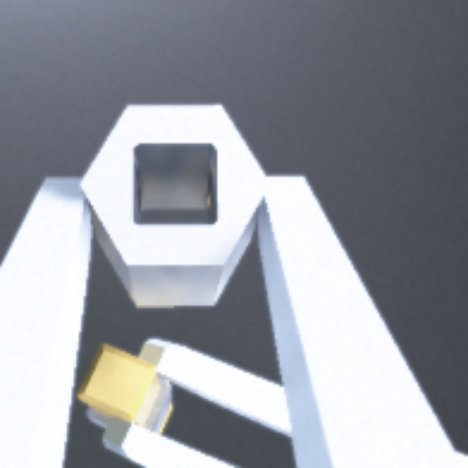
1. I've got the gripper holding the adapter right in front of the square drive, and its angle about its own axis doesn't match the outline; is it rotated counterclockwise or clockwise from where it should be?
It's rotated 24.0° counterclockwise from where it should be.
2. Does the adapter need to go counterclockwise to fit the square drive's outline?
No
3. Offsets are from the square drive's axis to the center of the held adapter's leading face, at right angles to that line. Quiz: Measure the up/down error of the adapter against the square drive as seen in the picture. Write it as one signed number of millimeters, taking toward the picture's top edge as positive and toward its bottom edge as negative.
+19.9 mm
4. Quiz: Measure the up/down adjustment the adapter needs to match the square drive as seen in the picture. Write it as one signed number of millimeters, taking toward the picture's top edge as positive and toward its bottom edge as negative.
-19.9 mm
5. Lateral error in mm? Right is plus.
8.6 mm
